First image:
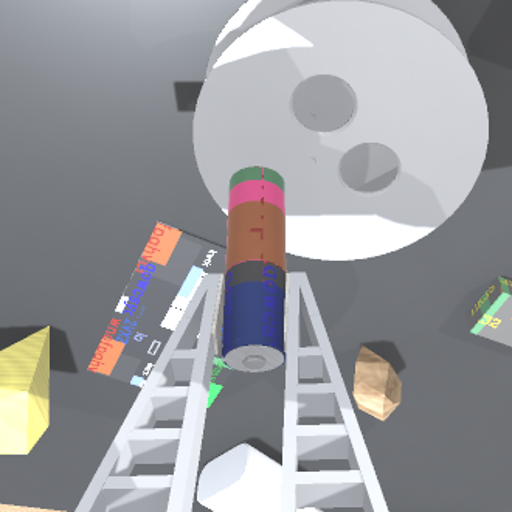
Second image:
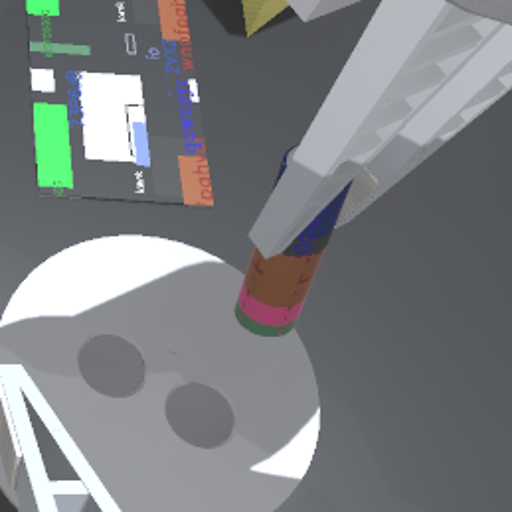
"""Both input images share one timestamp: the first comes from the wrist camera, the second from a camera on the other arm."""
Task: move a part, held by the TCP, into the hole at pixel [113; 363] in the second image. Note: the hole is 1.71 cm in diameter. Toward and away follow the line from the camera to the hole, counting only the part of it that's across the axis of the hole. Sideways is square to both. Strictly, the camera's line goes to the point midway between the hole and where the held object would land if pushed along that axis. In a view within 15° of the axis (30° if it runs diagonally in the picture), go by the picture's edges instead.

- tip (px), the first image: [257, 183]
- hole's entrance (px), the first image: [369, 170]
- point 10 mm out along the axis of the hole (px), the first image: [371, 189]
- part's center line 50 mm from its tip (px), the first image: [254, 359]
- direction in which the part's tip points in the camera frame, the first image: [-0.06, -0.81, 0.58]
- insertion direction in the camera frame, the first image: [-0.03, -0.60, 0.80]
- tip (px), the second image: [265, 315]
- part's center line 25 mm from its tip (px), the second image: [290, 245]
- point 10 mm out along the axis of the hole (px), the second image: [126, 348]
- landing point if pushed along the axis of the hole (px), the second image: [230, 348]
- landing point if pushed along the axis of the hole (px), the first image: [261, 144]

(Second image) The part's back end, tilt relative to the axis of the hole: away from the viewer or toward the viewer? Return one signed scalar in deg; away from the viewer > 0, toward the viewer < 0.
4

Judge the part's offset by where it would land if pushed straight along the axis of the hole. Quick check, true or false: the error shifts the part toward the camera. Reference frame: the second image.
False

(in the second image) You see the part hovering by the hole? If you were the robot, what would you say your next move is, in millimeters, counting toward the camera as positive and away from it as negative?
+26 mm
